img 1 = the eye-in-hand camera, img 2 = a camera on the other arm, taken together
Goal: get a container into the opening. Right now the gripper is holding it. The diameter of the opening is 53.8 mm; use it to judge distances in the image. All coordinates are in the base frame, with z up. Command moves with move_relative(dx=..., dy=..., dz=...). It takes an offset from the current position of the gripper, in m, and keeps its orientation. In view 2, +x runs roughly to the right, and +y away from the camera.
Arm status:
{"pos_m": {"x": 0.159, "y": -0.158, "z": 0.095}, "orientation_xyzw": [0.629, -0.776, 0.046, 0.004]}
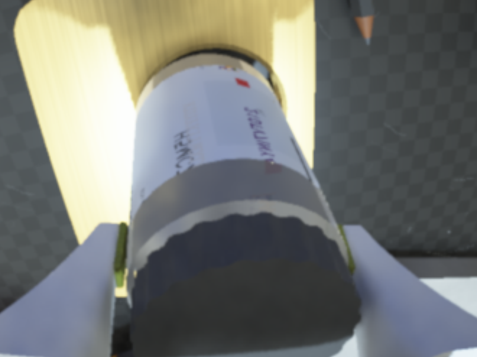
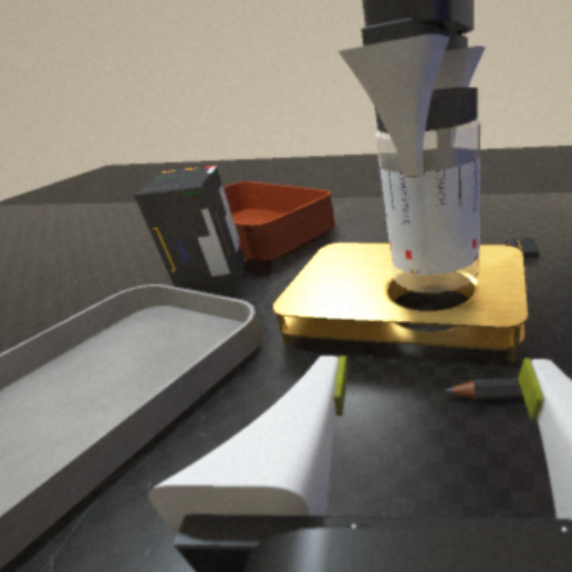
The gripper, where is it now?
{"x": 0.159, "y": -0.158, "z": 0.095}
